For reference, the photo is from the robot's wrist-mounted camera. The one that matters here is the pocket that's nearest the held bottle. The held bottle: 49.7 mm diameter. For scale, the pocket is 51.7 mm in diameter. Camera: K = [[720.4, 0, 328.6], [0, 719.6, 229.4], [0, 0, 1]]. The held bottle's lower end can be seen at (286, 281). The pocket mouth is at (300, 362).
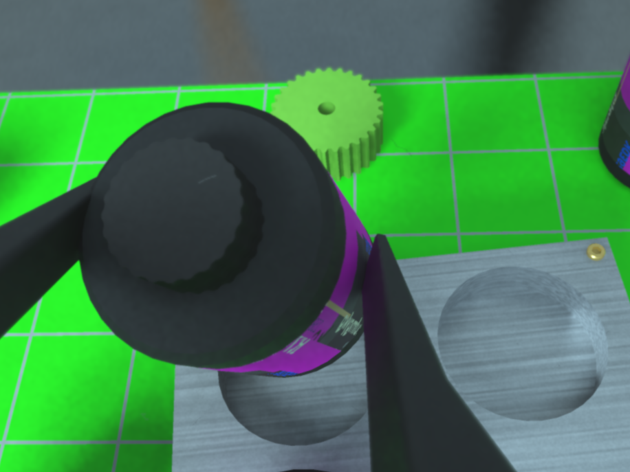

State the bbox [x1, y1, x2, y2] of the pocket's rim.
[218, 288, 383, 445]
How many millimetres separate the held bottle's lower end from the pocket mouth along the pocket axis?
44.6 mm
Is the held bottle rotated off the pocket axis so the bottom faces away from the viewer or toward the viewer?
Away
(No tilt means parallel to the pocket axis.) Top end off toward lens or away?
toward
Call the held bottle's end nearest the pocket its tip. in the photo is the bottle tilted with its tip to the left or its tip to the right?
right
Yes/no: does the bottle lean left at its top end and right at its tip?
yes
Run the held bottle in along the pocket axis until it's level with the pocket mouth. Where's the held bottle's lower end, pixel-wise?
(303, 348)
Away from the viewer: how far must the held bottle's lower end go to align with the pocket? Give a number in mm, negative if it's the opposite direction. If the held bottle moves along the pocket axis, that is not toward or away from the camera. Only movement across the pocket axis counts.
-4.2
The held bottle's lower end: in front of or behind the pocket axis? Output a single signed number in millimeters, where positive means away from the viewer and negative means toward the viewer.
4.2
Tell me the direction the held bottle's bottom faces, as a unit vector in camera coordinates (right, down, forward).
[0.20, 0.23, 0.95]
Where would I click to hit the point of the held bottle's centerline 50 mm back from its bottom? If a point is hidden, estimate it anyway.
(220, 240)
